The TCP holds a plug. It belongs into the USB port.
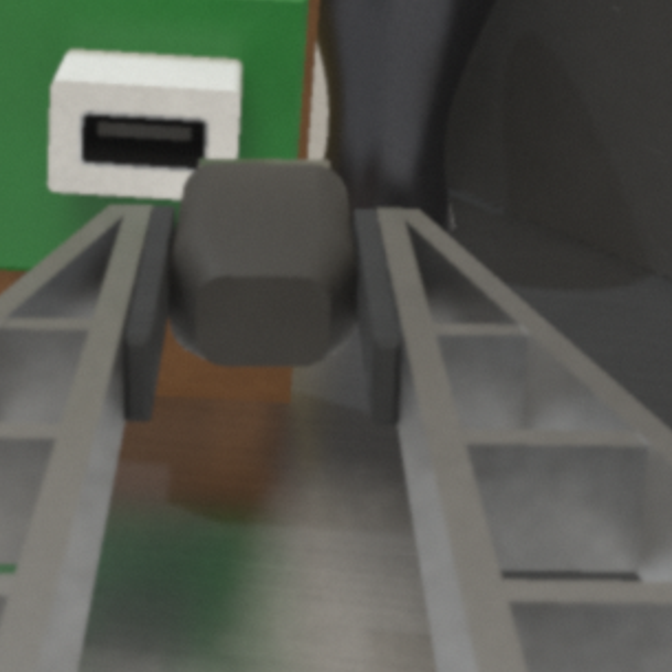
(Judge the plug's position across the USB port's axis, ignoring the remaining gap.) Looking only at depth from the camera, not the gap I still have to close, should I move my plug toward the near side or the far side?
Toward the far side.
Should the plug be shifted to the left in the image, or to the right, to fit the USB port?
It should be shifted to the left.
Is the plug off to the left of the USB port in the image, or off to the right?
It's off to the right.
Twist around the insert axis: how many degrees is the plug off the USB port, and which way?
3°, counterclockwise
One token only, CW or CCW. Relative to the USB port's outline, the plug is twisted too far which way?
CCW
